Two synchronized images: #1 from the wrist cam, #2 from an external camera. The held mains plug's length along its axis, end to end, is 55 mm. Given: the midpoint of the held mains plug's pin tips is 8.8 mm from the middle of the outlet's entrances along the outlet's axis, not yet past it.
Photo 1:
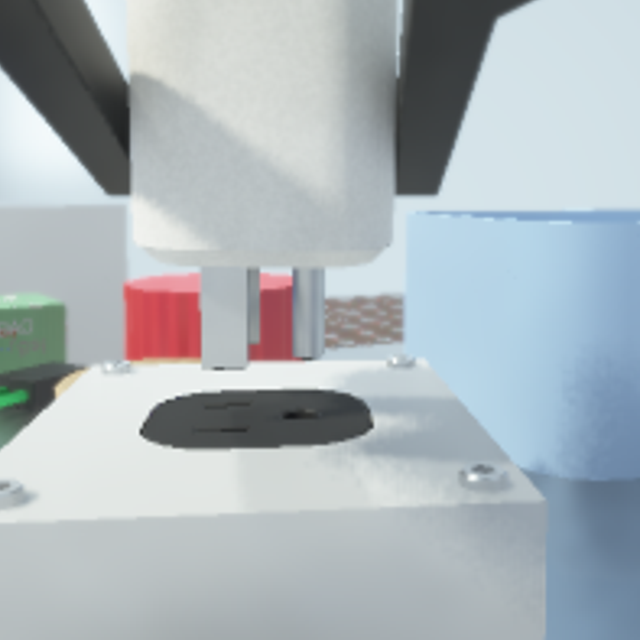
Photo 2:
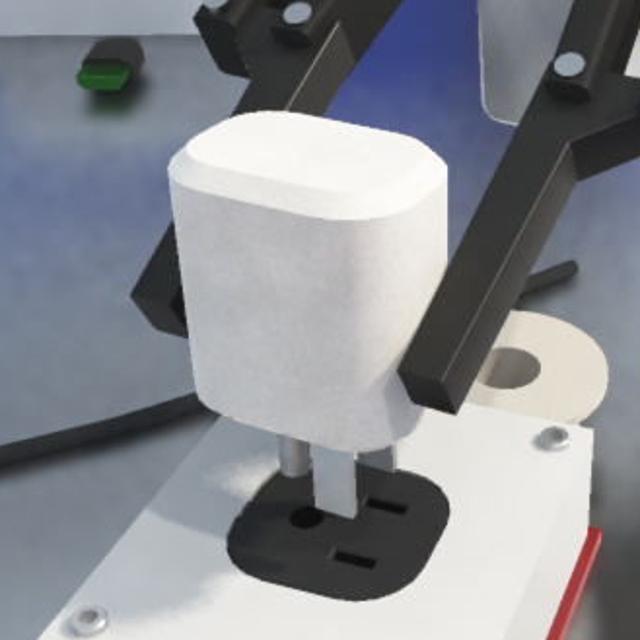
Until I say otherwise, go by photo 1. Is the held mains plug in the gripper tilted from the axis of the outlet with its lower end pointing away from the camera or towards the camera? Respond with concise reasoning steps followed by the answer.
Lower end at (267, 355)
50 mm back along its center line: (266, 2)
If it were straight, that would be at (265, 8)
The difference has a component of 7.5 px towards the camera
At about 1.7 px/mm, that's 7.5 / 1.7 = 4.4 mm
Its back end leans asin(4.4 / 50) = 5° that way, so its lower end points away from the camera
Answer: Away

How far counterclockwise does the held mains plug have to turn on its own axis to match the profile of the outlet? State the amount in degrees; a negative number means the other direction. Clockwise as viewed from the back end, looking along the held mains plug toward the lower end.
6
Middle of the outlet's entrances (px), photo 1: (259, 415)
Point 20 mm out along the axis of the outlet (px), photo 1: (258, 279)
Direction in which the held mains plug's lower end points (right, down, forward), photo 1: [-0.01, 0.99, 0.15]
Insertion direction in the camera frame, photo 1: [0.00, 1.00, 0.06]
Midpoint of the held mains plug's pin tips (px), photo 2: (328, 480)
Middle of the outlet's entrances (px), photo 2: (340, 523)
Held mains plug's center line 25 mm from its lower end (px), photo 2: (320, 342)
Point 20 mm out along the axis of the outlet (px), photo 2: (329, 426)
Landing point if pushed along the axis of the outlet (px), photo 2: (333, 521)
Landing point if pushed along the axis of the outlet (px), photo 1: (268, 415)

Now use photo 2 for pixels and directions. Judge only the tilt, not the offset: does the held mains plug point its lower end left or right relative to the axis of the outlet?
Left

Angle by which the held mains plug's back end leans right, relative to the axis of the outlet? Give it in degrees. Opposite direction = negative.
2
